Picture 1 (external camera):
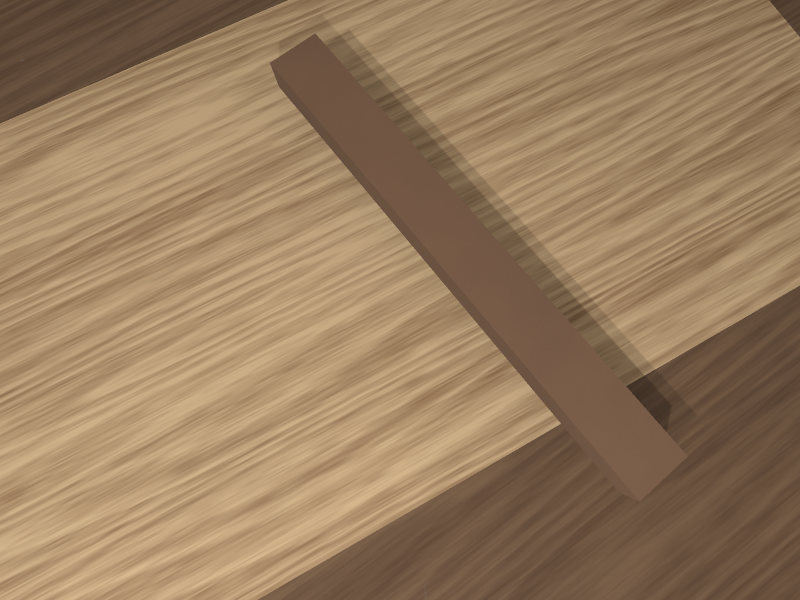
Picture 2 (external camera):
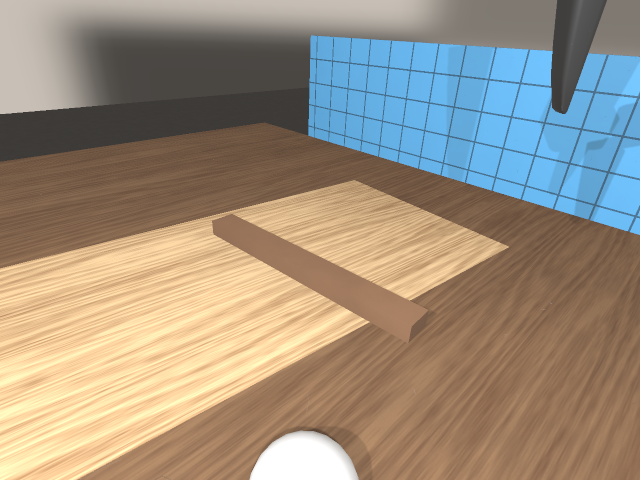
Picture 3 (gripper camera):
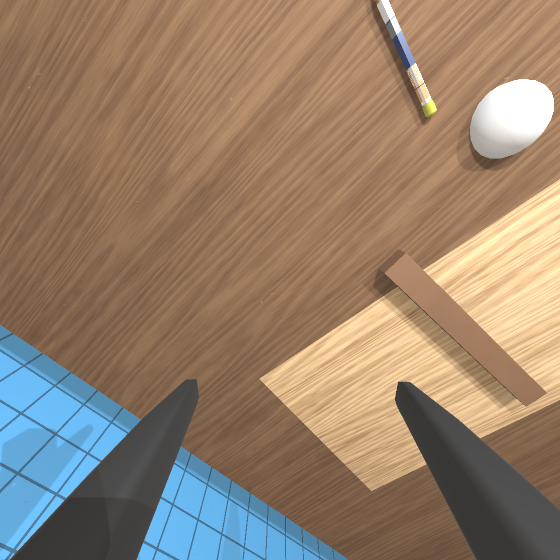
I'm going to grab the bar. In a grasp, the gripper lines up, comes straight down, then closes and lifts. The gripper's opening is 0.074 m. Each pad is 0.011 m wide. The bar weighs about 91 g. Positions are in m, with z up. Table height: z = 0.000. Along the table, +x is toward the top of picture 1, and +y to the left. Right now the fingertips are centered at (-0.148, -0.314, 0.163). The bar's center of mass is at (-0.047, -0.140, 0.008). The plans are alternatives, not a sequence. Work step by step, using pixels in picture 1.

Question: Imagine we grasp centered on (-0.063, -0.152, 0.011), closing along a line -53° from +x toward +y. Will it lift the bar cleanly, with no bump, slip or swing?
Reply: Open fingertips: (419, 333) and (552, 231)
Their height above the table: 0.011 m
Way in: clear.
The fingers overlap it by 0.006 m from their tips.
Width at the pads: 0.025 m
Once gripped, the pads press on it head-on.
Weight: about 91 g
Center of mass: (456, 247), 0.020 m horizontally from the middle of where it's gripped
The pads can hold that.
Answer: Yes.

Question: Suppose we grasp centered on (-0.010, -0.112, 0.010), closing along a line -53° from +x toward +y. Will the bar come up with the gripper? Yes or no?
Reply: Open fingertips: (327, 214) and (457, 123)
Their height above the table: 0.010 m
Way in: clear.
The fingers overlap it by 0.006 m from their tips.
Width at the pads: 0.025 m
Once gripped, the pads press on it head-on.
Weight: about 91 g
Center of mass: (456, 247), 0.047 m horizontally from the middle of where it's gripped
The pads can hold that.
Answer: Yes

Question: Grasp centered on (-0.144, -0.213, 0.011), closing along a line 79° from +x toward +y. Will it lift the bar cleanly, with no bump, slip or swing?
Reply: Open fingertips: (558, 464) and (749, 502)
Their height above the table: 0.011 m
Way in: clear.
The fingers overlap it by 0.005 m from their tips.
They meet a corner or a slope.
That's too steep for friction to hold.
Answer: No

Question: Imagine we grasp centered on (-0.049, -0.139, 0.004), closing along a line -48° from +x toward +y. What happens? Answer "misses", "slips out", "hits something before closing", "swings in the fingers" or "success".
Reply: Open fingertips: (391, 308) and (512, 204)
Their height above the table: 0.004 m
Way in: clear.
The fingers overlap it by 0.013 m from their tips.
Width at the pads: 0.026 m
Once gripped, the pads press on it head-on.
Weight: about 91 g
Center of mass: (456, 247), 0.001 m horizontally from the middle of where it's gripped
The pads can hold that.
Answer: success
